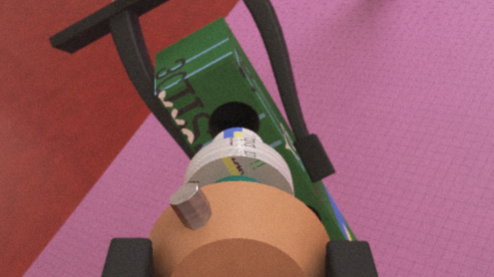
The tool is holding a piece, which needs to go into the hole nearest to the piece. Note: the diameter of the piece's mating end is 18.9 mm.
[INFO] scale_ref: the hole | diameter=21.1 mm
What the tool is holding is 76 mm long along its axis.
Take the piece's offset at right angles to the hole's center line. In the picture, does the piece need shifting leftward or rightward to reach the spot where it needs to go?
It needs shifting rightward.
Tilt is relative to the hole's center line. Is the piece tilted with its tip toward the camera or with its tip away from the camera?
It's tilted 3° with its tip away from the camera.
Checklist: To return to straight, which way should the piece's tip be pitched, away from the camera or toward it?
The tip should be pitched 3° toward the camera.
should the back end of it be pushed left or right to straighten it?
right
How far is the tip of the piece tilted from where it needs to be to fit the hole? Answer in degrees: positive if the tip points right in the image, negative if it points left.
+5°
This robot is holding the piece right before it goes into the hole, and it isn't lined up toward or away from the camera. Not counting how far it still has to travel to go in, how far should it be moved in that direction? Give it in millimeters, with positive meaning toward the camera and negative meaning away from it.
-19.2 mm
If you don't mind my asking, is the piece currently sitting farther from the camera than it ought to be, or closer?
closer
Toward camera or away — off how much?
19.2 mm toward the camera.
